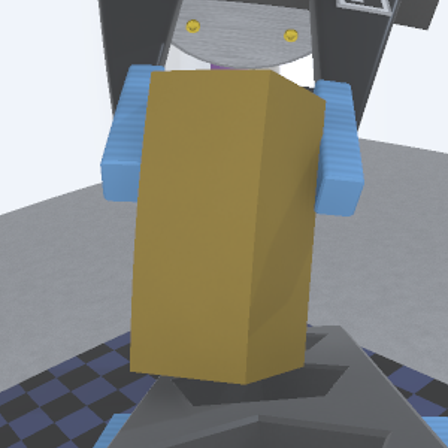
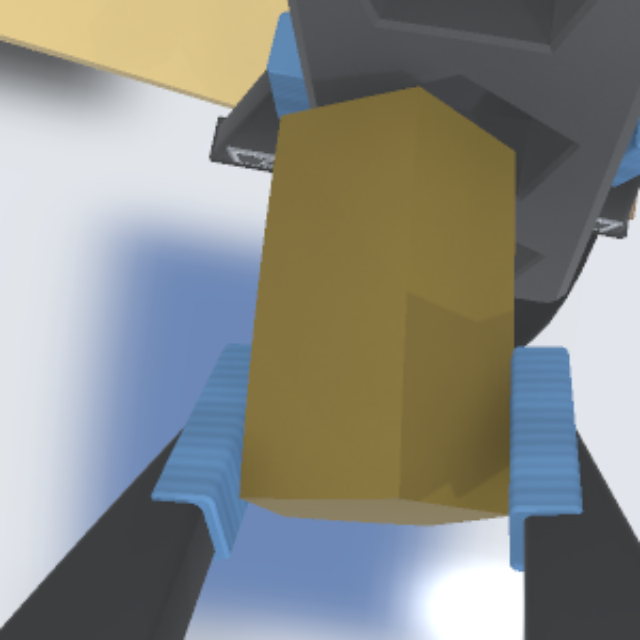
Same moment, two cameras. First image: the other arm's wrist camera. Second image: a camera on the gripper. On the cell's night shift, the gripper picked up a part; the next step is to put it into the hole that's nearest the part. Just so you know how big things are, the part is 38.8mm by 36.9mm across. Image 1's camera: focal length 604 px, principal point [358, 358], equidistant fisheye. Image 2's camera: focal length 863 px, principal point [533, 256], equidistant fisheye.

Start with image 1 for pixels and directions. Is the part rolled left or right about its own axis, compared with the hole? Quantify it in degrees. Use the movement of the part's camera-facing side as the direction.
left, 13°

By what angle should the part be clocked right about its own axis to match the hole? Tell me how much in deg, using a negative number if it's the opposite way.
13

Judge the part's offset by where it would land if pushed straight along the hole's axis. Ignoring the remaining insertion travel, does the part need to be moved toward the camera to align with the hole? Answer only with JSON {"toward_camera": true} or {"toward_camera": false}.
{"toward_camera": true}

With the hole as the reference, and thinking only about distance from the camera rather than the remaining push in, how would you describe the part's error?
Further from the camera than the target
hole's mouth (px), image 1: [259, 379]
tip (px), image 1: [211, 362]
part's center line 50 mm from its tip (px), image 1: [228, 131]
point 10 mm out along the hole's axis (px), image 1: [255, 334]
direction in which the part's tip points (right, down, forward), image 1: [-0.09, 0.98, 0.18]
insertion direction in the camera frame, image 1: [0.05, 0.98, 0.20]
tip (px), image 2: [392, 151]
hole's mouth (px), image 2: [456, 145]
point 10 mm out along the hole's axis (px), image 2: [446, 197]
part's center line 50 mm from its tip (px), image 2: [375, 451]
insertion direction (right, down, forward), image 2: [0.13, -0.91, 0.39]
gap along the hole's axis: 4.2 mm
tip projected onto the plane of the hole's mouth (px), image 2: [397, 130]
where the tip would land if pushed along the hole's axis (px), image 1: [213, 381]

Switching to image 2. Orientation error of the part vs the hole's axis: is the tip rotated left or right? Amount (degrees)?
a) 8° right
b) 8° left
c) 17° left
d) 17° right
b
